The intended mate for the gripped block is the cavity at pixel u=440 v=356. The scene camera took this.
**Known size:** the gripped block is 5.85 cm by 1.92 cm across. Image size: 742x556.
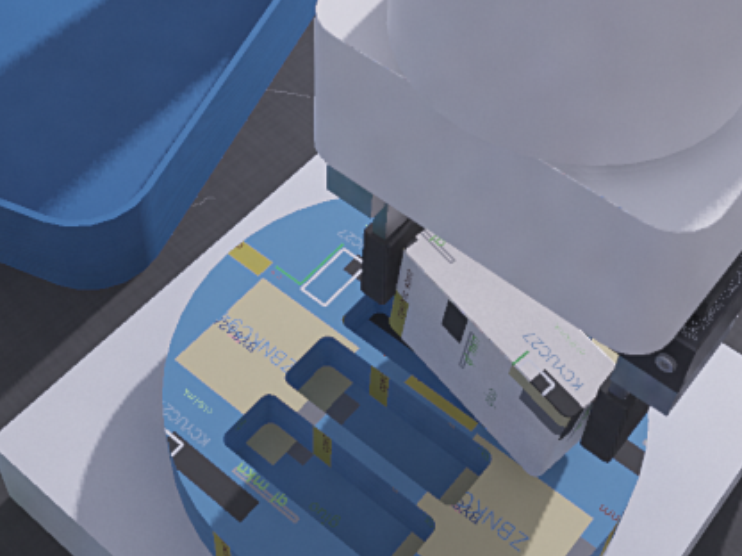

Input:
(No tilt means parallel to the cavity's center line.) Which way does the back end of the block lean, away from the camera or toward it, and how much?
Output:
Toward the camera, 7.9 degrees.

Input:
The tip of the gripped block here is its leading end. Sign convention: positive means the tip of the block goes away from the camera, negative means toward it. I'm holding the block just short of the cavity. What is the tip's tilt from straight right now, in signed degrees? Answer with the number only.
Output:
7.9

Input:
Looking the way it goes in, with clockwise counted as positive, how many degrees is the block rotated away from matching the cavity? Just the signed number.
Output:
+9.1

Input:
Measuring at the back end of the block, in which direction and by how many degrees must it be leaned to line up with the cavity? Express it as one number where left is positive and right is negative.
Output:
+3.6°

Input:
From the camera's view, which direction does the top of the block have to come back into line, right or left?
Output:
Left

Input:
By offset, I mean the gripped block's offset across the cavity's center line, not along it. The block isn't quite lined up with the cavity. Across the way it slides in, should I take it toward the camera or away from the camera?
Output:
away

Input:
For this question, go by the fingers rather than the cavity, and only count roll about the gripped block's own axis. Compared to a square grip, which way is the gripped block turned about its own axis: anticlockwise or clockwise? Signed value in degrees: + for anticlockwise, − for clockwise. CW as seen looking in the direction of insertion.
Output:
-9.4

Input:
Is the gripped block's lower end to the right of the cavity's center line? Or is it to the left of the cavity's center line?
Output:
Right

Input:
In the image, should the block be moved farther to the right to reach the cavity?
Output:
No

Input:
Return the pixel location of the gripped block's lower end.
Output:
(482, 377)

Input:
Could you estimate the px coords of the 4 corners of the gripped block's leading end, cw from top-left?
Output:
(385, 321), (435, 282), (585, 435), (534, 481)

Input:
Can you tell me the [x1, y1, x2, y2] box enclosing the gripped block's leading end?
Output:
[385, 282, 585, 481]

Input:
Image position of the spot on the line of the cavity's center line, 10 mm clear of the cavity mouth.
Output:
(443, 337)

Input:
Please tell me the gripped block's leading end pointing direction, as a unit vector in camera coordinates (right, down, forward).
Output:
[-0.05, 0.55, 0.83]

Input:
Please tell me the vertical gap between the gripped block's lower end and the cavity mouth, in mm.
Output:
6 mm

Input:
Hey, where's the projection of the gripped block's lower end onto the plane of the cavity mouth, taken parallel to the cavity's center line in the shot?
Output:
(480, 388)
